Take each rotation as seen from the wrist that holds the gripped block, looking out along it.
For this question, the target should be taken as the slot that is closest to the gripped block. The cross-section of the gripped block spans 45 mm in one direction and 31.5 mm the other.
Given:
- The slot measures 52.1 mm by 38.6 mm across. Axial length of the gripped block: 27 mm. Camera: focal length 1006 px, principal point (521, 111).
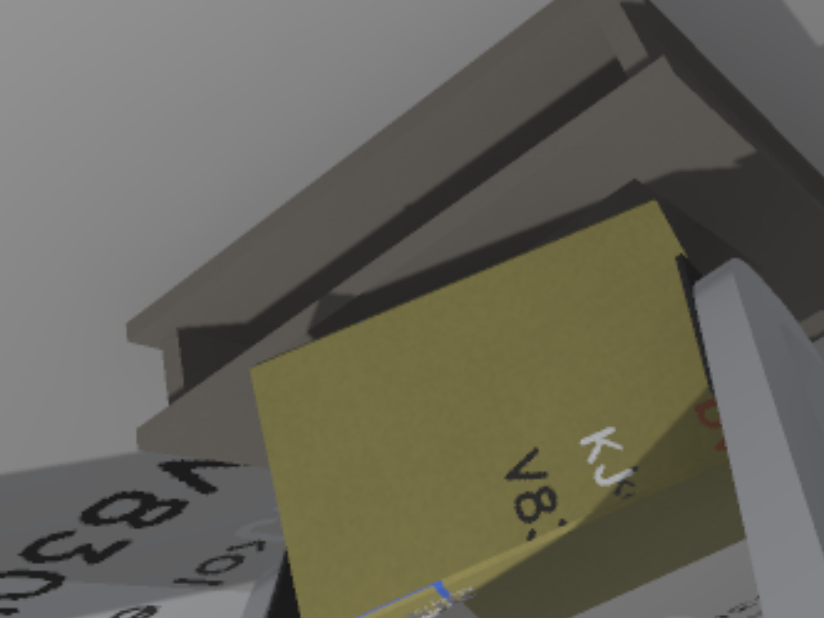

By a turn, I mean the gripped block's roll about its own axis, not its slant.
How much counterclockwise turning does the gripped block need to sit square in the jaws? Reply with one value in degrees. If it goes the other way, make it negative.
+25
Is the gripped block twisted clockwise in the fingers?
yes
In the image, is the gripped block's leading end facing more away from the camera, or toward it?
away
